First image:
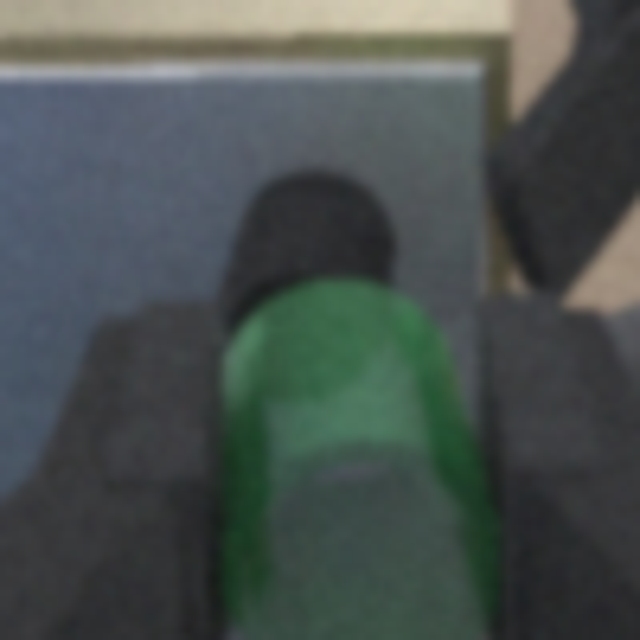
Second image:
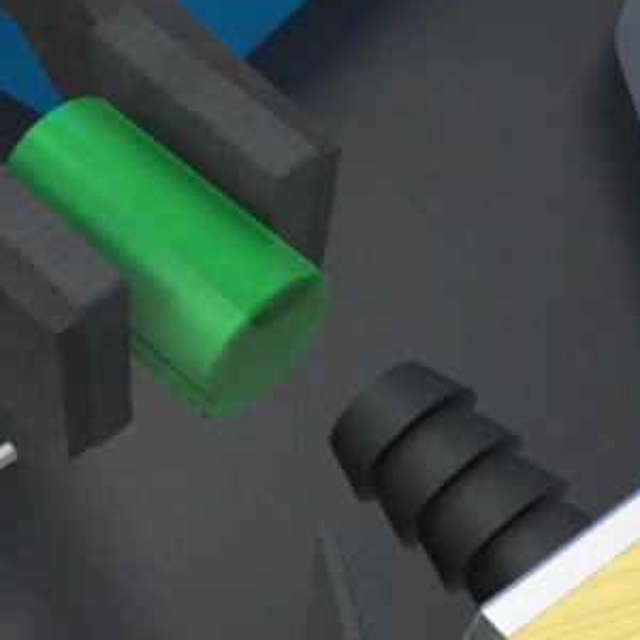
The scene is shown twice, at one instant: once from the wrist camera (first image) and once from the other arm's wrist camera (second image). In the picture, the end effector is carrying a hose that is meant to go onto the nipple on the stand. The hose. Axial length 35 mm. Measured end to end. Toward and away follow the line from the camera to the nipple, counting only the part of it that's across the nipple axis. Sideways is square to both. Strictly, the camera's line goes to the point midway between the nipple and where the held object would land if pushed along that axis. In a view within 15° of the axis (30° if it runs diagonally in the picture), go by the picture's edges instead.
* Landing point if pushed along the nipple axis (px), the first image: (346,339)
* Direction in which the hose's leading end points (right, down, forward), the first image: [-0.04, -0.26, 0.97]
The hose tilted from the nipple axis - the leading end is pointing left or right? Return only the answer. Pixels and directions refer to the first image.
Left
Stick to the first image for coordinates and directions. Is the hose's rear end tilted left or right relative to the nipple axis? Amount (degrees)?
Right, 6.0°
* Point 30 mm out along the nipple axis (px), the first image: (269,474)
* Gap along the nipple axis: 12.5 mm
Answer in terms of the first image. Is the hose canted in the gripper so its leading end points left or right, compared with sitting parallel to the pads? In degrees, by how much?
Left, 2.8°
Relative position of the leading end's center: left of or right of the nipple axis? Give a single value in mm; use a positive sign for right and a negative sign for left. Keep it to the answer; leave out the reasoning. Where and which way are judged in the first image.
4.4
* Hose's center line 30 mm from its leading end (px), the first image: (360,542)
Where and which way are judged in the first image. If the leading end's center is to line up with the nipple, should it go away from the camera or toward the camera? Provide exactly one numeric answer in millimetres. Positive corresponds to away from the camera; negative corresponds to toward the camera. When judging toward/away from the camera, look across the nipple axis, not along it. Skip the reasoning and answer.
0.8
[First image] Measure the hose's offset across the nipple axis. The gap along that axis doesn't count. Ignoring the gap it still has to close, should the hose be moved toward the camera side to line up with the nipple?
No
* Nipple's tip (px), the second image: (375,405)
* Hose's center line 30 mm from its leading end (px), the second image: (82,195)
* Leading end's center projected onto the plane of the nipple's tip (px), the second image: (343,427)
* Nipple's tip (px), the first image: (296,339)
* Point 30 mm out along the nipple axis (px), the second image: (199,230)
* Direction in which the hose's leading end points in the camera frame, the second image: [0.67, 0.65, -0.37]
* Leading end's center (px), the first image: (339,391)
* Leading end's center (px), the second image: (266,349)
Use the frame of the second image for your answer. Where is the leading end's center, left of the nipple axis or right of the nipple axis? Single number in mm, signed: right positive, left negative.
-3.9
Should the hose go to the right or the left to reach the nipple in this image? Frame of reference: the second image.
The right
